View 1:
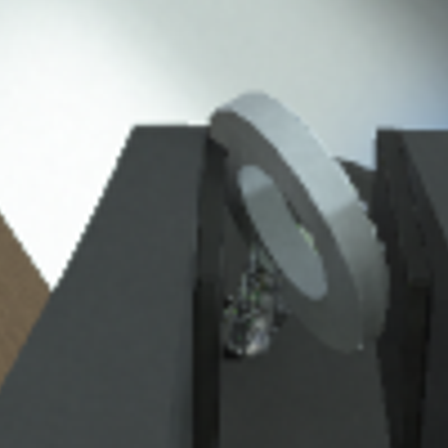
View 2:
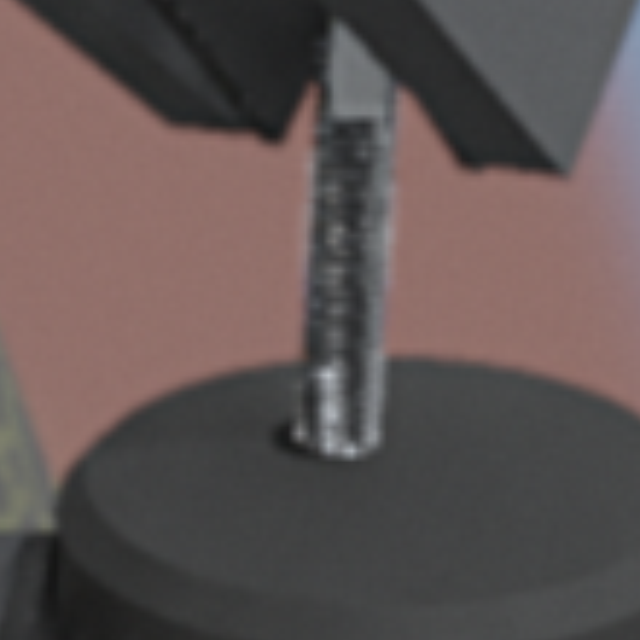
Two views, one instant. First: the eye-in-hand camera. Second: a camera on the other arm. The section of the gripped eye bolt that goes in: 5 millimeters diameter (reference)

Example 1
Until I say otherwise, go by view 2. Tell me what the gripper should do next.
Swing the gripped eye bolt's rear end 2.7° to the left and 2.6° further from the camera, pivoting on its tip. Shift the gripped eye bolt 1.1 mm to the left and 1.0 mm further from the camera. Then push it straight in.
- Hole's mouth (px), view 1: (231, 328)
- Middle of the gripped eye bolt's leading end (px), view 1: (247, 331)
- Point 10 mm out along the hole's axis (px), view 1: (236, 296)
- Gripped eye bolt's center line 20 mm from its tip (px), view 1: (278, 266)
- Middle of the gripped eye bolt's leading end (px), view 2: (336, 439)
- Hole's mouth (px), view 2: (317, 437)
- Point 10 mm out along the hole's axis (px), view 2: (318, 279)
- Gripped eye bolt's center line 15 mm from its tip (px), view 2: (350, 201)
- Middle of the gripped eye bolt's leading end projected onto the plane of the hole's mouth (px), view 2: (336, 444)
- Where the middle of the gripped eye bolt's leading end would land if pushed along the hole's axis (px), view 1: (247, 331)
